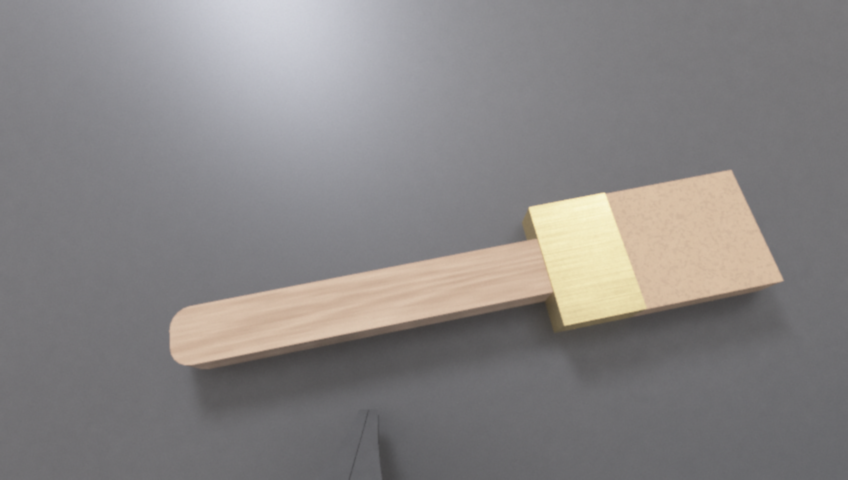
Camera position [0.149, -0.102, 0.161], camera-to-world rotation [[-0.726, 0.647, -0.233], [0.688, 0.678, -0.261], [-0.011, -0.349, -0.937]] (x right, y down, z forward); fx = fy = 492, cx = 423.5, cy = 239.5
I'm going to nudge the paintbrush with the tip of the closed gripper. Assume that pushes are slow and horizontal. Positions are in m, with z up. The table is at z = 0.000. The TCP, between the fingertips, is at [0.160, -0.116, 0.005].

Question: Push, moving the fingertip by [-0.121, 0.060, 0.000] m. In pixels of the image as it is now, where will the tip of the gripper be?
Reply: [770, 283]

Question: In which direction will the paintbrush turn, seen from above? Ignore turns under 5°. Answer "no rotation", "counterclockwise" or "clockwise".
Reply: no rotation

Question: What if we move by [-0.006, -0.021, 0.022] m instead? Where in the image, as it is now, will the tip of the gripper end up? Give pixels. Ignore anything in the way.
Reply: [325, 339]
